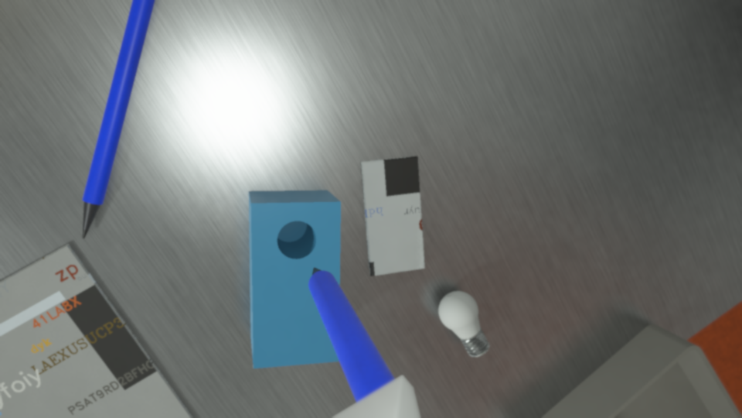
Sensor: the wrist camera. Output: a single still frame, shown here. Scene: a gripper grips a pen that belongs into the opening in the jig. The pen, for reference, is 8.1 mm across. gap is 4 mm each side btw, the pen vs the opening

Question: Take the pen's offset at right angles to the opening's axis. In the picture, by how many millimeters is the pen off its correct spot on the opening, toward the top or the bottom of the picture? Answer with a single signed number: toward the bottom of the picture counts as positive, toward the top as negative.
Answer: -2.7 mm
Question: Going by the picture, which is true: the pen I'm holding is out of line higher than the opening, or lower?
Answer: higher
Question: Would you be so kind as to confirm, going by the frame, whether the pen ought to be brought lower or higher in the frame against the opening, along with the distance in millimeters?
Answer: Lower, 2.7 mm
